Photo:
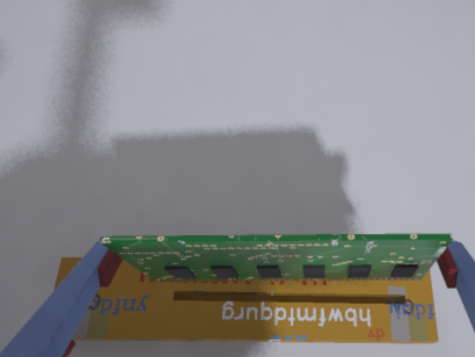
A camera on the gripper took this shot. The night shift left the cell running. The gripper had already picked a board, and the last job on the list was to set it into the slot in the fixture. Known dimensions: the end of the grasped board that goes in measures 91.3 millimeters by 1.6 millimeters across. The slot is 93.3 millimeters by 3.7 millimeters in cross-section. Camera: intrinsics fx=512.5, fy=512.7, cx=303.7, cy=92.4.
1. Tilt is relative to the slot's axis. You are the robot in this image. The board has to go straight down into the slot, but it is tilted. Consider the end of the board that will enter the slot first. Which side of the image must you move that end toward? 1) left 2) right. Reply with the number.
1

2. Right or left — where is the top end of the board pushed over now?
It is pushed over to the left.

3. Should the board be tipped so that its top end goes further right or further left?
right

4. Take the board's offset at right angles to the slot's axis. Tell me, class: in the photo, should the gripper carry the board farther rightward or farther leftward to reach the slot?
It should carry it farther rightward.

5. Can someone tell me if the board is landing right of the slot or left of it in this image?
It's landing left of it.

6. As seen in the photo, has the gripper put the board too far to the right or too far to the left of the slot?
It has put it too far to the left.
